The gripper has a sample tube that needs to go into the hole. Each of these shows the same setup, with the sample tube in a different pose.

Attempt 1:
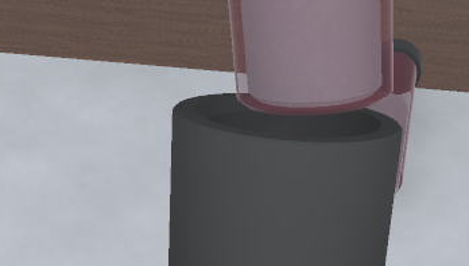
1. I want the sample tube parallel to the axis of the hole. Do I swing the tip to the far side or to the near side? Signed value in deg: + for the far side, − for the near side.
-3
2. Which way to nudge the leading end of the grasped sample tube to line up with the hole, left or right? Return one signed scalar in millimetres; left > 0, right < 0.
4
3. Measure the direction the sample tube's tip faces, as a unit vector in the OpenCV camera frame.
[0.05, 0.89, 0.45]

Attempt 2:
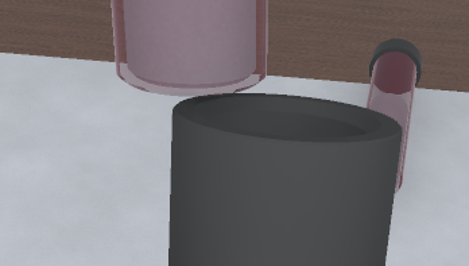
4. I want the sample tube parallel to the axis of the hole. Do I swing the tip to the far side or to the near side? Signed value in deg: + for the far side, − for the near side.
-6
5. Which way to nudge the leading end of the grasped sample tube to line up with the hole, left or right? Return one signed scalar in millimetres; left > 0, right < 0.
-16
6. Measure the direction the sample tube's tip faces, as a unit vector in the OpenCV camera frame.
[-0.04, 0.86, 0.51]

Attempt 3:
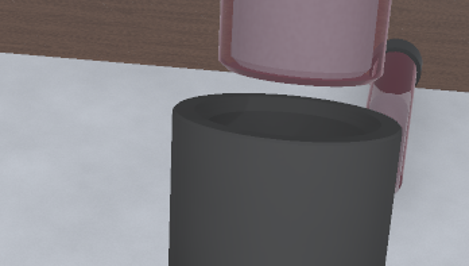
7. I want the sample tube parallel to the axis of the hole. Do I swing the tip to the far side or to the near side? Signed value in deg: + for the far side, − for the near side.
0
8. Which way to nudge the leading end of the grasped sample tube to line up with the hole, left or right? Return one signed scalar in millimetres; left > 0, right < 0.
1
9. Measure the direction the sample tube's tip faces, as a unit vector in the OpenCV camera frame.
[-0.09, 0.91, 0.41]

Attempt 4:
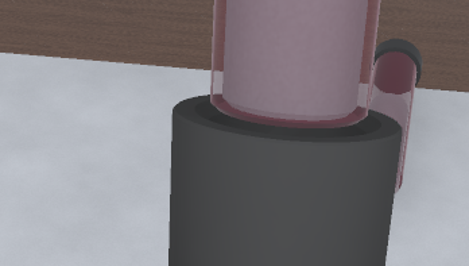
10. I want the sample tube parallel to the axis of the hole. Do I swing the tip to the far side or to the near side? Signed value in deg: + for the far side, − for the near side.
0
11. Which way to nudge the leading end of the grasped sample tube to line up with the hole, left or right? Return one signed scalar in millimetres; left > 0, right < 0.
0
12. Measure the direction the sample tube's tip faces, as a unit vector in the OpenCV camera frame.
[-0.09, 0.91, 0.41]

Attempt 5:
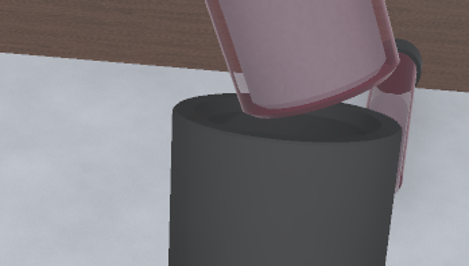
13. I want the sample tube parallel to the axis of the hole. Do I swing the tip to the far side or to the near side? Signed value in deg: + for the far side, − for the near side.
-4
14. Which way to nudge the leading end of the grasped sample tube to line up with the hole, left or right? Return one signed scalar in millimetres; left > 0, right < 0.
5
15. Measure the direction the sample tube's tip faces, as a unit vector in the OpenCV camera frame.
[0.29, 0.85, 0.44]

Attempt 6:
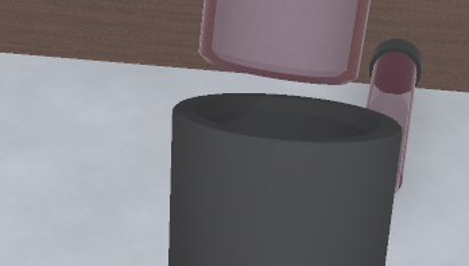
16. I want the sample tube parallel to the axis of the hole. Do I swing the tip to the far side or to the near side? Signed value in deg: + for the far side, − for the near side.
3
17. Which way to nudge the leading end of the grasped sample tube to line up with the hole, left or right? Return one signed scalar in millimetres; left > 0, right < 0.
-2
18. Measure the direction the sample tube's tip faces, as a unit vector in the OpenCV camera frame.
[-0.15, 0.92, 0.36]
